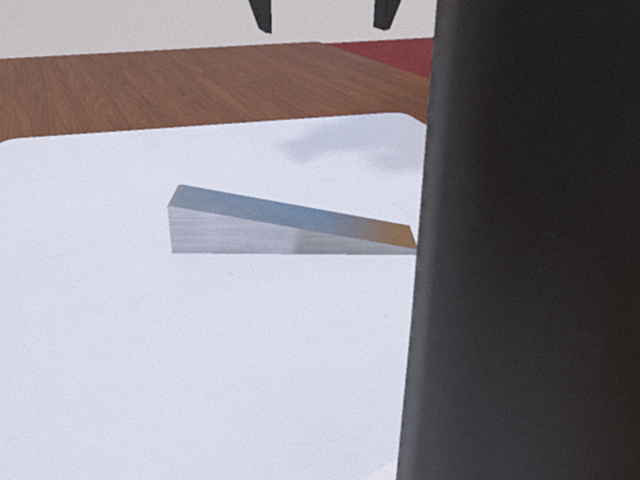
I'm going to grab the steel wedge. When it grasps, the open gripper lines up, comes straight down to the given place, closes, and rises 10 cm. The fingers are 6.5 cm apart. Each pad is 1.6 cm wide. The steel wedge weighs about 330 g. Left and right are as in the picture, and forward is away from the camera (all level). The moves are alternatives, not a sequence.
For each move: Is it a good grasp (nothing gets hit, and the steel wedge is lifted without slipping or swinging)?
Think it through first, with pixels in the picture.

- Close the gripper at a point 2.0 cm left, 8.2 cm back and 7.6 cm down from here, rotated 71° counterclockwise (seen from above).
Open fingertips: (278, 243) and (286, 189)
Their height above the table: 1.1 cm
Way in: clear.
The fingers overlap it by 0.5 cm from their tips.
Width at the pads: 2.7 cm
Once gripped, the pads press on it head-on.
Weight: about 330 g
Center of mass: (264, 226), 0.8 cm horizontally from the middle of where it's gripped
The pads can hold that.
Answer: Yes.

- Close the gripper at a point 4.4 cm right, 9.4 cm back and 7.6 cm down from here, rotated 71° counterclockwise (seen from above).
Open fingertips: (423, 258) and (405, 199)
Their height above the table: 1.1 cm
Way in: clear.
Between the pads: nothing. They close 0.6 cm short of it.
Answer: No.

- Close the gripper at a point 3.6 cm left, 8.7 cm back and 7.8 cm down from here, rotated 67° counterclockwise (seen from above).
Open fingertips: (235, 251) and (259, 195)
Their height above the table: 0.9 cm
Way in: clear.
The fingers overlap it by 1.1 cm from their tips.
Width at the pads: 2.7 cm
Once gripped, the pads press on it head-on.
Weight: about 330 g
Center of mass: (264, 226), 0.9 cm horizontally from the middle of where it's gripped
The pads can hold that.
Answer: Yes.

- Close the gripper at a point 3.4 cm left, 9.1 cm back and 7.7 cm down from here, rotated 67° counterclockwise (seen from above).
Open fingertips: (239, 253) and (263, 196)
Their height above the table: 1.1 cm
Way in: clear.
The fingers overlap it by 0.9 cm from their tips.
Width at the pads: 2.7 cm
Once gripped, the pads press on it about 5° from head-on.
Weight: about 330 g
Center of mass: (264, 226), 0.6 cm horizontally from the middle of where it's gripped
The pads can hold that.
Answer: Yes.

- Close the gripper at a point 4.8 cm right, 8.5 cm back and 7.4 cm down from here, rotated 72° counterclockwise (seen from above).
Open fingertips: (411, 189) and (433, 243)
Their height above the table: 1.3 cm
Way in: clear.
Between the pads: nothing. They close 1.0 cm short of it.
Answer: No.
